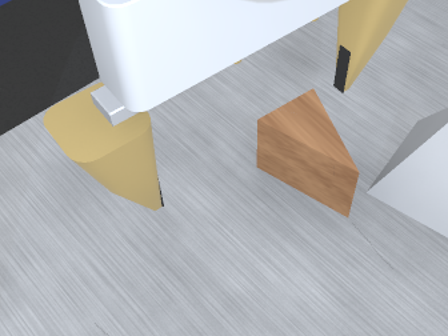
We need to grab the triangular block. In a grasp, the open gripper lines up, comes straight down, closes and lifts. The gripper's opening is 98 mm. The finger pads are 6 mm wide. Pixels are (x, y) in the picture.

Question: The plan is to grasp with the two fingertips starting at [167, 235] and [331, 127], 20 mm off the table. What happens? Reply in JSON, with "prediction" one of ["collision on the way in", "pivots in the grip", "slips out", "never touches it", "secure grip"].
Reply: {"prediction": "secure grip"}
